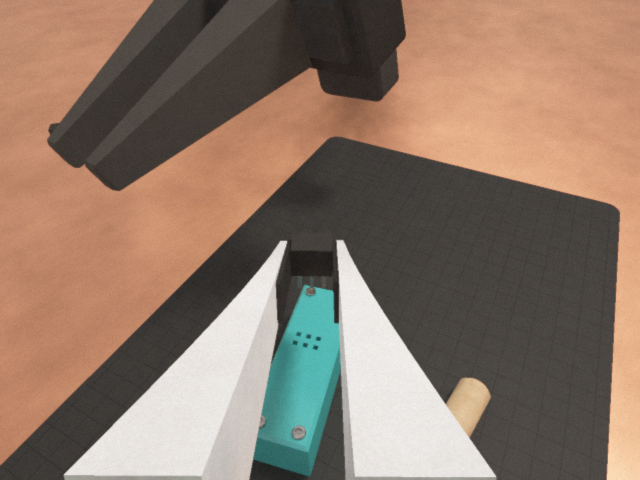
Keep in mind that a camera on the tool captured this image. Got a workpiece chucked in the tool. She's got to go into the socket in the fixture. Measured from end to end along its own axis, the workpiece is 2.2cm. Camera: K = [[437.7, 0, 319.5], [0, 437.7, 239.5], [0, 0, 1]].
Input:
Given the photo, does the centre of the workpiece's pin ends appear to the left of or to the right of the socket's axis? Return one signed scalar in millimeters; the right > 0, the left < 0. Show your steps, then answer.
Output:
Bottom at (311, 282), socket at (306, 340)
Gap along the axis ≈ 40.1 mm
Pushed straight in, it lands at (314, 338)
Its miss has a component of 7.7 px to the right
Scale that way ≈ 2.07 px/mm
Offset = 7.7 / 2.07 = 3.7 mm
=> +3.7
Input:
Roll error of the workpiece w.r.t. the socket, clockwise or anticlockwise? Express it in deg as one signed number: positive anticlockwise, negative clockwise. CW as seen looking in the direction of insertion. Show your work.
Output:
Across its bottom, its midline runs from (298, 282) to (325, 282)
Matched to the socket, that would run from (298, 279) to (325, 285)
So it's rolled about 16° anticlockwise
=> +16
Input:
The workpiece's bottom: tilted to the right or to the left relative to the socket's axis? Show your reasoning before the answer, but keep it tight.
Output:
Bottom at (311, 282)
20 mm back along its center line: (312, 246)
If it were straight, that would be at (310, 248)
The difference has a component of 1.9 px to the right
At about 2.55 px/mm, that's 1.9 / 2.55 = 0.7 mm
Its tail end leans asin(0.7 / 20) = 2° that way, so its bottom points to the left
=> left
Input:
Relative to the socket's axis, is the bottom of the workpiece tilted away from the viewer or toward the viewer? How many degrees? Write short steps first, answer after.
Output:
If it were straight, the workpiece would be seen about 42° from end-on
It's seen about 45° from end-on
Its tail end leans 45 - 42 = 3° away from the viewer, so its bottom points toward the viewer
=> 3° toward
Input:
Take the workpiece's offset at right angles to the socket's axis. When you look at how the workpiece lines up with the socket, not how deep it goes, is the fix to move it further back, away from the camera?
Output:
No
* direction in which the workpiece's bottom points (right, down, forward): [-0.01, 0.78, 0.63]
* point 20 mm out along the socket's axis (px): (305, 314)
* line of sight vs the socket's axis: 34°
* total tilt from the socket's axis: 4°
